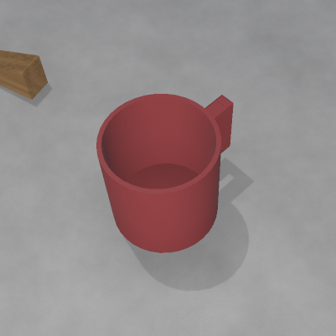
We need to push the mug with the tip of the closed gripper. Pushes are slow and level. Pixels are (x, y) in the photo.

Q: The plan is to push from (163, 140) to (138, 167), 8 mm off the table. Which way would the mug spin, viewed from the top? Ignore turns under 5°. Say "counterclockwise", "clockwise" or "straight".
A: counterclockwise
